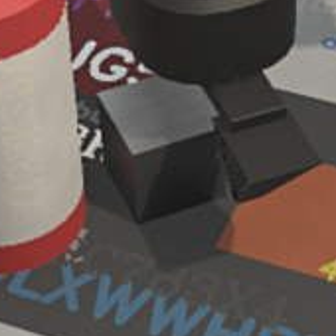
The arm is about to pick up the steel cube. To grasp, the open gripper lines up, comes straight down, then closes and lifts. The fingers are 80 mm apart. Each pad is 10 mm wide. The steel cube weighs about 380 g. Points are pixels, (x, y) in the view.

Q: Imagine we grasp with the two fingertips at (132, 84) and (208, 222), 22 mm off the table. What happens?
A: It's held firmly, and lifts cleanly.
